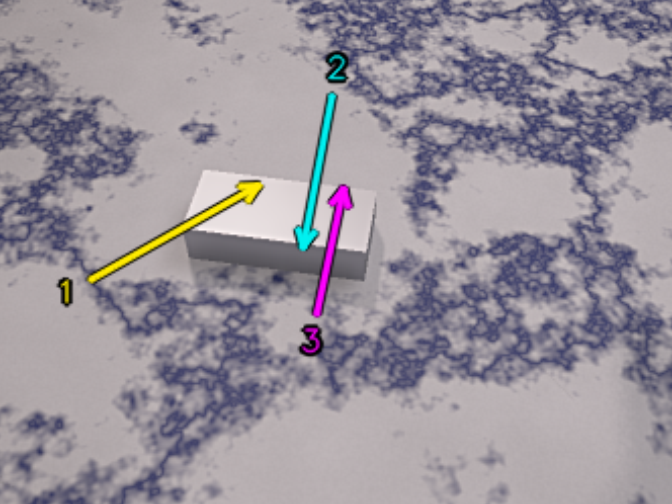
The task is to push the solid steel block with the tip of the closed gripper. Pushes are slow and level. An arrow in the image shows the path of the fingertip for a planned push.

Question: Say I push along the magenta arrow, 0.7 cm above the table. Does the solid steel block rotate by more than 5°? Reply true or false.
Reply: true
